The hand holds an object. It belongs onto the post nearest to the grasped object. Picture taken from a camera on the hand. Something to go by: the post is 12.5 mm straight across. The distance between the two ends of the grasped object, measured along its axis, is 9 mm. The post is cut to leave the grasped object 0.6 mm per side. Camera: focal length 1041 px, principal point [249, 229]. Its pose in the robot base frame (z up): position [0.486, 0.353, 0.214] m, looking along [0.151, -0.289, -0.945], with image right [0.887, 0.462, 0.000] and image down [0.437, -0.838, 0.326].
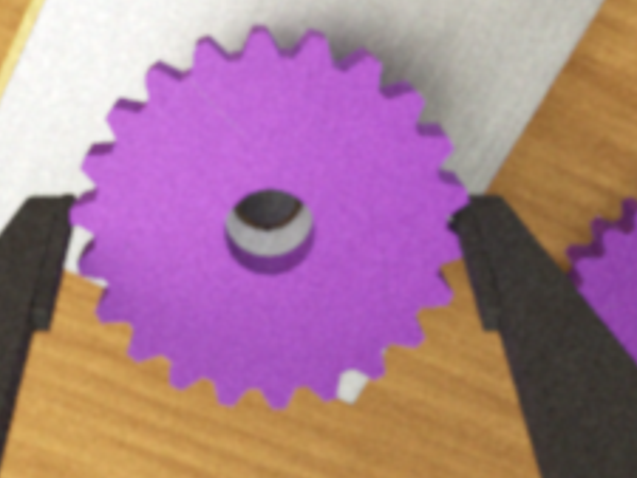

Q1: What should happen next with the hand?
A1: It's lined up and straight, so slide it straight on.
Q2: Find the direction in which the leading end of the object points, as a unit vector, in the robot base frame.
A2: [0.00, 0.00, -1.00]
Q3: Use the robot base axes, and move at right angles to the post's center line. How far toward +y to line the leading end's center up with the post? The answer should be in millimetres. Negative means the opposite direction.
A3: 0
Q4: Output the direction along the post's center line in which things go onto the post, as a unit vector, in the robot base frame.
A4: [0.00, 0.00, -1.00]
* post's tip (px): [267, 198]
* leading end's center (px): [268, 214]
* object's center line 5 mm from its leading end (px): [269, 224]
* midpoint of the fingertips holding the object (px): [264, 202]
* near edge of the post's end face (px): [265, 171]
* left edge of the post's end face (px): [239, 200]
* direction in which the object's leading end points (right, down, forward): [0.00, -0.33, 0.95]
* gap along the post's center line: 8 mm
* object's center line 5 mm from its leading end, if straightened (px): [269, 224]
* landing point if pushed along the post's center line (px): [267, 199]
